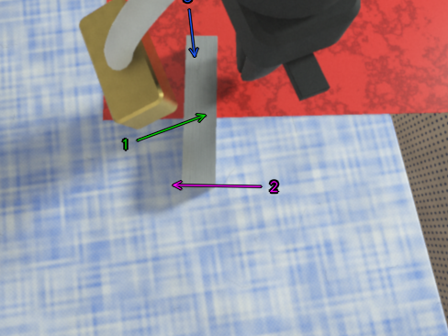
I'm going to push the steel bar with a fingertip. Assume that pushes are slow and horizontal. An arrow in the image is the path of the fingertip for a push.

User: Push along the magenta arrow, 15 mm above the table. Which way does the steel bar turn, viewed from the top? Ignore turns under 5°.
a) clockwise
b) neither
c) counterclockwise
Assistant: a
